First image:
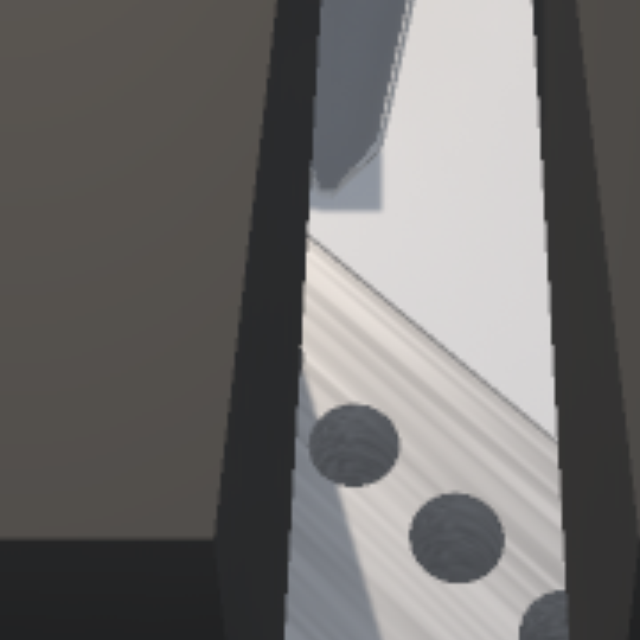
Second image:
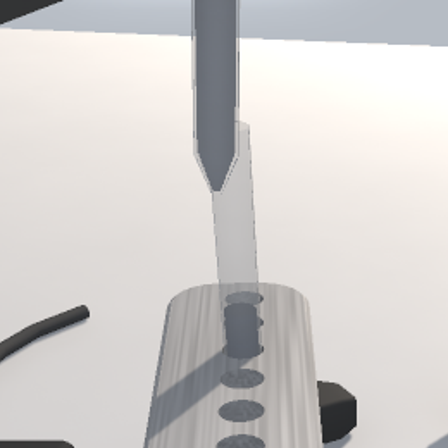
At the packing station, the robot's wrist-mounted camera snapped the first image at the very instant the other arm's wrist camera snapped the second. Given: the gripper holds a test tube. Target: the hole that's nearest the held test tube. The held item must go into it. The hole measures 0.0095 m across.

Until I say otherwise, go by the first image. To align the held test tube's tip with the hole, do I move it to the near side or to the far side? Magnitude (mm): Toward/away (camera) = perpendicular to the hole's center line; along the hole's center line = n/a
0 mm
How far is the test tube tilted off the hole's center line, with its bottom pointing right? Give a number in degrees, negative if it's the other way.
-6
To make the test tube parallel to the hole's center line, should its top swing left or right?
left
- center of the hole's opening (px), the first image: (354, 444)
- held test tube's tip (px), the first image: (326, 188)
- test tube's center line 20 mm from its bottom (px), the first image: (356, 33)
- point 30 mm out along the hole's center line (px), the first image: (363, 255)
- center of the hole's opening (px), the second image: (242, 378)
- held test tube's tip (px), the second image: (216, 193)
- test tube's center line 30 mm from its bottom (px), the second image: (215, 32)
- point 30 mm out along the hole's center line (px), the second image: (232, 244)
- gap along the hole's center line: 39 mm
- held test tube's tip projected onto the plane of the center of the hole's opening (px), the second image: (230, 373)
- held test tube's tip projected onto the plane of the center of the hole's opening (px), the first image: (318, 445)
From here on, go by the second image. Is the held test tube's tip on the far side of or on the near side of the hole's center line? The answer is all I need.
far side
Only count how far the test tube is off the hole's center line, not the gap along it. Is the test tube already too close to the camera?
No
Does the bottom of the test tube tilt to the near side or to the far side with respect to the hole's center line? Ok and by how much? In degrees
far side, 5°
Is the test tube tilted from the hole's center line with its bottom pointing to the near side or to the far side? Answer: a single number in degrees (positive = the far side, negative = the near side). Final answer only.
5
